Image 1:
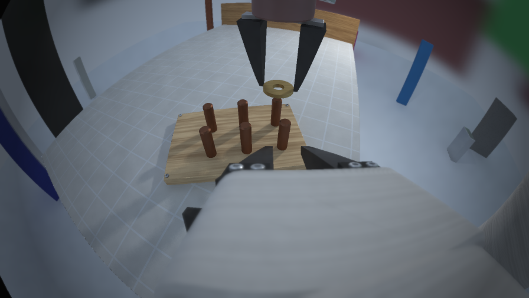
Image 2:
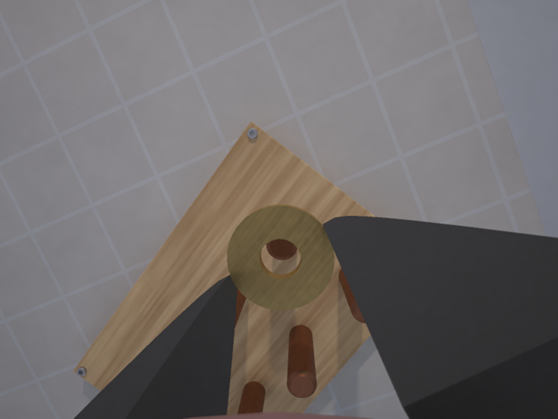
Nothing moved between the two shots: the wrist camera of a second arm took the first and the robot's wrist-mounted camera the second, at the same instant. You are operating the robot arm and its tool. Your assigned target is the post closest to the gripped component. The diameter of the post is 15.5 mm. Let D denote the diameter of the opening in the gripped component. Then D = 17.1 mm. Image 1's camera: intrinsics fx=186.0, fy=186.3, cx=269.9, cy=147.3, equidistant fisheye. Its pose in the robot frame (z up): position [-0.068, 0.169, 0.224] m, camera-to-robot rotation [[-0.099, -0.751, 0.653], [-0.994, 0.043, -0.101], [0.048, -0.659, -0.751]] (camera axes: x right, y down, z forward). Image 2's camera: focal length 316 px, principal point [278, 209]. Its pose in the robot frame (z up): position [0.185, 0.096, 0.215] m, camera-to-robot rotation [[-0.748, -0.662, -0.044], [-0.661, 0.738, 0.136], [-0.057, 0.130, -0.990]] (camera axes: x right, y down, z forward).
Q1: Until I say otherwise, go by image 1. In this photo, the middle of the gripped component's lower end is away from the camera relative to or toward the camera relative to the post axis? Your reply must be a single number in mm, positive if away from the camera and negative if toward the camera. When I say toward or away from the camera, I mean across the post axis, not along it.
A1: -0.4
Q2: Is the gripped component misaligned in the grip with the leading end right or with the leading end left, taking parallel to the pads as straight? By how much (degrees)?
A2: Hard to tell from this view: somewhere between 27 deg left and 31 deg right. A closer look or another angle would help.
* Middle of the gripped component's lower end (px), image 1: [278, 90]
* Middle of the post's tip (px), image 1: [277, 99]
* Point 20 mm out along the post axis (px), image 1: [278, 87]
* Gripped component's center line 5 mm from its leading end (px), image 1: [278, 87]
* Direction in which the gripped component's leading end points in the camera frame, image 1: [-0.05, 0.66, 0.75]
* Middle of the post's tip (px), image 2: [281, 245]
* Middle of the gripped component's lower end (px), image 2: [280, 255]
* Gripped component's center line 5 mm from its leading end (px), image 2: [280, 258]
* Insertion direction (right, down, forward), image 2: [0.06, -0.13, 0.99]
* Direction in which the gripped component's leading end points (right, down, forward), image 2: [0.06, -0.13, 0.99]
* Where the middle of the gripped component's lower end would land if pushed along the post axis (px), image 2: [282, 246]
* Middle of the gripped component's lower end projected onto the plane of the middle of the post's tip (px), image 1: [277, 99]
